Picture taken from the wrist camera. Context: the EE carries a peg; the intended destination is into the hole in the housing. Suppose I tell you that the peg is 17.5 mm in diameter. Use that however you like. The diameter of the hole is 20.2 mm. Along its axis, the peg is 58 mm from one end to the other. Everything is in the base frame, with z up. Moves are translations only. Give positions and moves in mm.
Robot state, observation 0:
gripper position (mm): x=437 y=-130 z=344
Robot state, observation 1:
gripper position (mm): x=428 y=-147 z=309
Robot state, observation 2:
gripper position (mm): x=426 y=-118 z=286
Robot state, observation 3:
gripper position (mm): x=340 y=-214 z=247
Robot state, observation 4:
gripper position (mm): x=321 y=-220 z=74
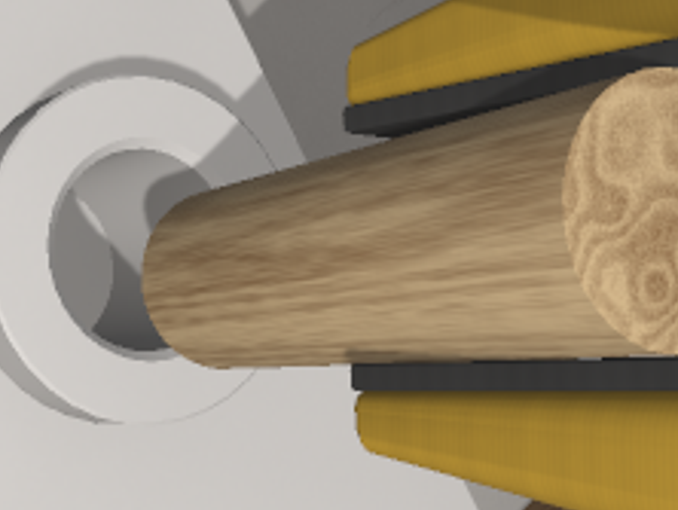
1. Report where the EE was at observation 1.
x=428 y=-147 z=309

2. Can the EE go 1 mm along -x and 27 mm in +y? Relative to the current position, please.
x=-1 y=27 z=0
